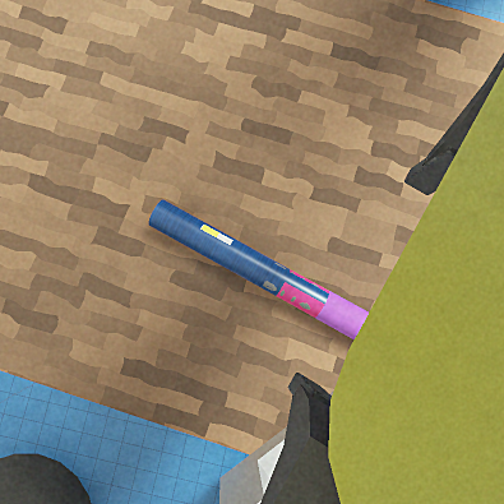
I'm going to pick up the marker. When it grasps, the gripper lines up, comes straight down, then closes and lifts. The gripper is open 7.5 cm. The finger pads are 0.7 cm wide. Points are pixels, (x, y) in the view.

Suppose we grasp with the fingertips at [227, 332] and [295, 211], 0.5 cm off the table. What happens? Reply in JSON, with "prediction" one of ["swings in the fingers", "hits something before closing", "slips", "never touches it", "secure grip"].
{"prediction": "secure grip"}
